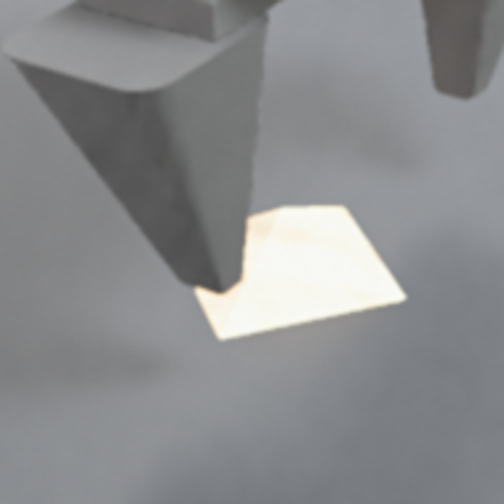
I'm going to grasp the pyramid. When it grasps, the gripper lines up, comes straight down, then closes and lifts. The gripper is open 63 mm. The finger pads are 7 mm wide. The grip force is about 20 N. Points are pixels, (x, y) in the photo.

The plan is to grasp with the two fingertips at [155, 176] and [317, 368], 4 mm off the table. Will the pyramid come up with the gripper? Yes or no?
No
